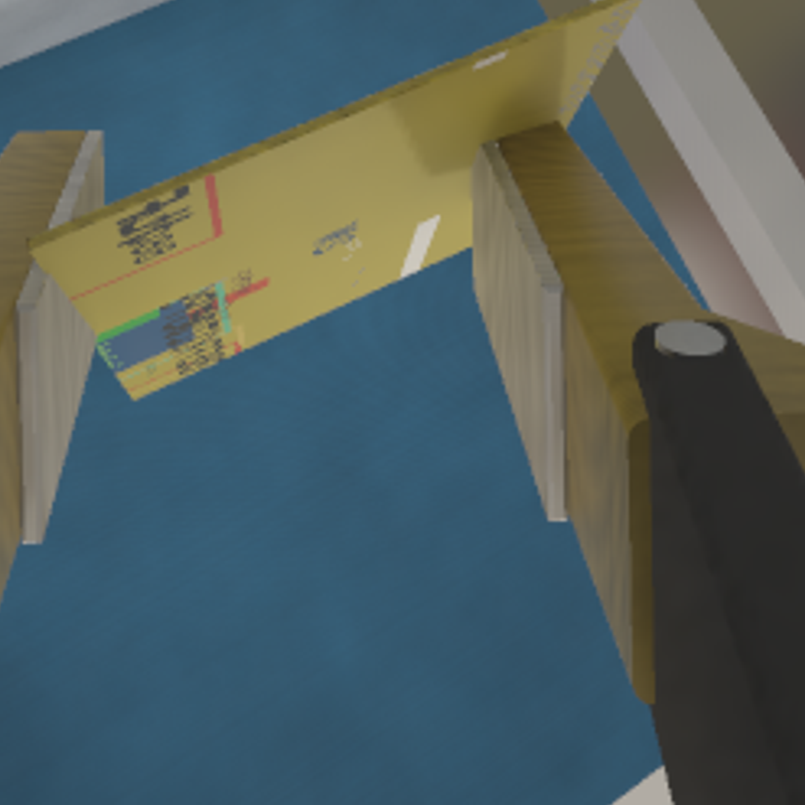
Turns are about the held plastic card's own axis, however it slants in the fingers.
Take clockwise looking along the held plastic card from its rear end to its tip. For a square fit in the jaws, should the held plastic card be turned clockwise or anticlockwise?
Clockwise
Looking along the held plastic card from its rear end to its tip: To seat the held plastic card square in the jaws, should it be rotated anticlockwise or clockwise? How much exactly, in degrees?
Clockwise, 21 degrees
